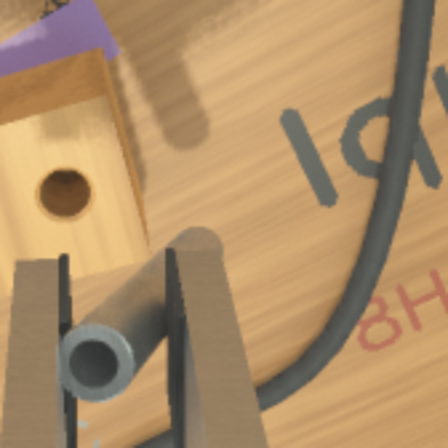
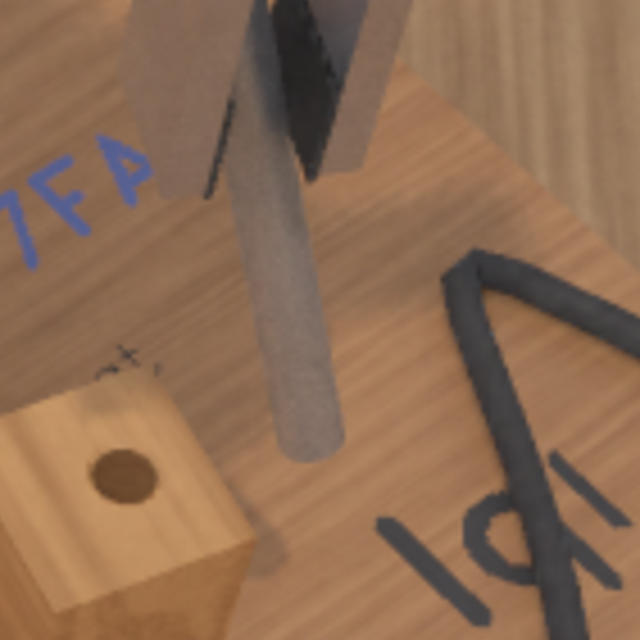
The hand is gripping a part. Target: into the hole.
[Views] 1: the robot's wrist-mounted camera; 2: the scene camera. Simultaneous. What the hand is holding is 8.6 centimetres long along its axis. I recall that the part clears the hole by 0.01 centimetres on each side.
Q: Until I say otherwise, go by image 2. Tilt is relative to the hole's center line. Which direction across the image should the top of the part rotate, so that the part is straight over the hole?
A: Right
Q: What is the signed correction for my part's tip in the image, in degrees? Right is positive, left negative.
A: -20°
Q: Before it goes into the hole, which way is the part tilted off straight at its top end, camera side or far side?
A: Far side
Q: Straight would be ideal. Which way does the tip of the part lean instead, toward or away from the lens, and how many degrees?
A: Toward the lens, 9°
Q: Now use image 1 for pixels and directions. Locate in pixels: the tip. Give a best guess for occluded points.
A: (197, 252)
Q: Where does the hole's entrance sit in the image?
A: (65, 195)
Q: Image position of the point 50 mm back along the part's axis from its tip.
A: (148, 305)
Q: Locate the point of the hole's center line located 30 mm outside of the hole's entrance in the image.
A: (64, 264)
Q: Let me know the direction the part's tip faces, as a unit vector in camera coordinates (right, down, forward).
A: [0.28, -0.29, 0.91]
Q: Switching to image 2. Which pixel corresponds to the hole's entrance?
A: (125, 473)
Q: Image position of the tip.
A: (311, 439)
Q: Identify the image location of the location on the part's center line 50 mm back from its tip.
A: (262, 174)
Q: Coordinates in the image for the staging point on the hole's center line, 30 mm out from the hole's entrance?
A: (154, 356)
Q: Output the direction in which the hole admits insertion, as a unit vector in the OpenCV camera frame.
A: [0.02, 0.51, 0.86]
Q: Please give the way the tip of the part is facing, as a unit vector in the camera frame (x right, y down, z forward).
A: [0.29, 0.69, 0.67]
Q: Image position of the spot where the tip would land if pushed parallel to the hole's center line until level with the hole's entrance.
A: (295, 488)
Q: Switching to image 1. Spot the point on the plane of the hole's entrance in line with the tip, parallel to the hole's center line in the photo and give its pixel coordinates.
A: (191, 222)
